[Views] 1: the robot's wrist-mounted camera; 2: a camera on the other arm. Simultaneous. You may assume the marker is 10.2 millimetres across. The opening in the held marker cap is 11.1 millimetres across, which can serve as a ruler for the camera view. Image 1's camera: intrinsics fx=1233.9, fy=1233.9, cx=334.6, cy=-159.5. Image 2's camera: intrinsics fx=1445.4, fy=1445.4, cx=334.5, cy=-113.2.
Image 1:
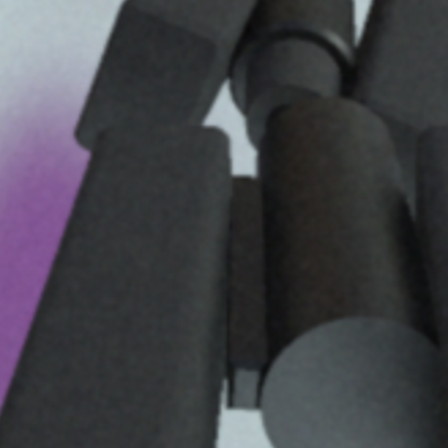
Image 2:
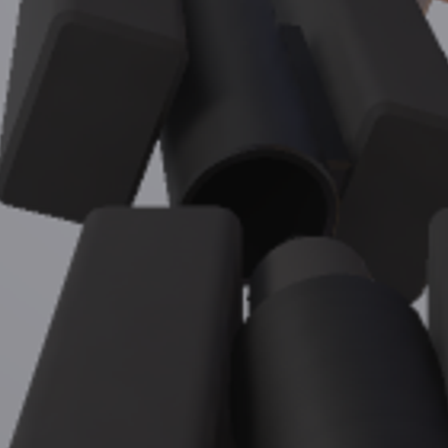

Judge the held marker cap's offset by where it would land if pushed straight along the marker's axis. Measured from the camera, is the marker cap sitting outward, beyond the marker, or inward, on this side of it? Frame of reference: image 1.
Inward
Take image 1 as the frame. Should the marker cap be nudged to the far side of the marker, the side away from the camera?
Yes
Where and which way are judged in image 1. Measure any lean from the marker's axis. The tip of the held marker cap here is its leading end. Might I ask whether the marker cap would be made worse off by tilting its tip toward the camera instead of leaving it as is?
No
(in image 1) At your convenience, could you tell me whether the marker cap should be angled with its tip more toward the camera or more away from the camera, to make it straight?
Toward
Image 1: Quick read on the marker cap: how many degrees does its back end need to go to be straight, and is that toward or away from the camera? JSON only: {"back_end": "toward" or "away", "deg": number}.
{"back_end": "away", "deg": 5}
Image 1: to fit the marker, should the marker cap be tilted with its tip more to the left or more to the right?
right
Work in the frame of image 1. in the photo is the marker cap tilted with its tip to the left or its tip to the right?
left
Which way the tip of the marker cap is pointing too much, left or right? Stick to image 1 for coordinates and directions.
It points too much to the left.
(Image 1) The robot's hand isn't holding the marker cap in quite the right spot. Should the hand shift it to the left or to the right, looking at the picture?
It should shift it to the left.
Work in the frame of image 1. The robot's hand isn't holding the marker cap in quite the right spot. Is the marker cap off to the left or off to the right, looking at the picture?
It's off to the right.
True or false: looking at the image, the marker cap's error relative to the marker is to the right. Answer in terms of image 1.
True
